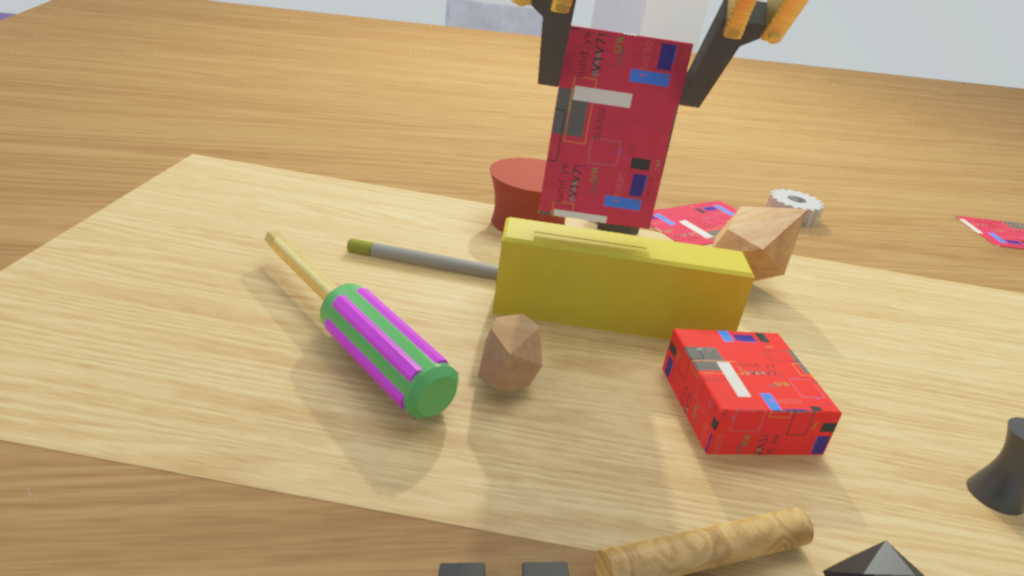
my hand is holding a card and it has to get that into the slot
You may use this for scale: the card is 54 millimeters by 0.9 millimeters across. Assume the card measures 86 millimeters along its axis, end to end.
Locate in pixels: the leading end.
(593, 221)
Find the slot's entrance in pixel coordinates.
(590, 240)
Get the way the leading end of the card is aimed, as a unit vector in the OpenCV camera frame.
[-0.13, 0.88, 0.45]
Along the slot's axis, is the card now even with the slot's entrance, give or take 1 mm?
no
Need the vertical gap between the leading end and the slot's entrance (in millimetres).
7.2 mm
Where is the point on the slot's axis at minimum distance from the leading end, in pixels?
(593, 226)
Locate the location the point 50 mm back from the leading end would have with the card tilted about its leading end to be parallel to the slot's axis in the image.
(614, 119)
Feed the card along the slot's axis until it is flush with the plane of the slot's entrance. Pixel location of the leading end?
(590, 234)
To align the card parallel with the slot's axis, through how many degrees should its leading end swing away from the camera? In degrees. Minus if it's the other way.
+2.7
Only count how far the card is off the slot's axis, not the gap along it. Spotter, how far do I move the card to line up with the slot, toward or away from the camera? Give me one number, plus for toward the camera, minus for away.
+6.5 mm
